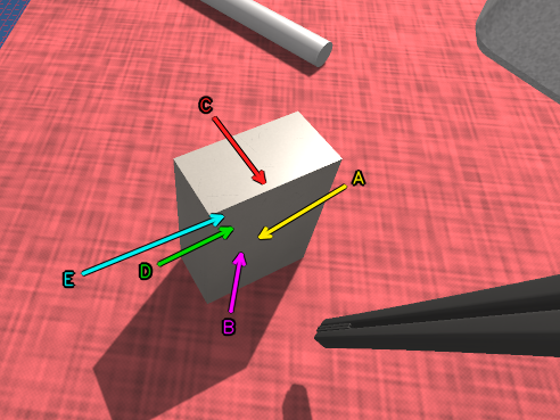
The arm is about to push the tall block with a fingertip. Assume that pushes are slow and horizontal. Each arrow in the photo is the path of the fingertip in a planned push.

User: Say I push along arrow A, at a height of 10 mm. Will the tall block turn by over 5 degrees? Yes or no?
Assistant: No
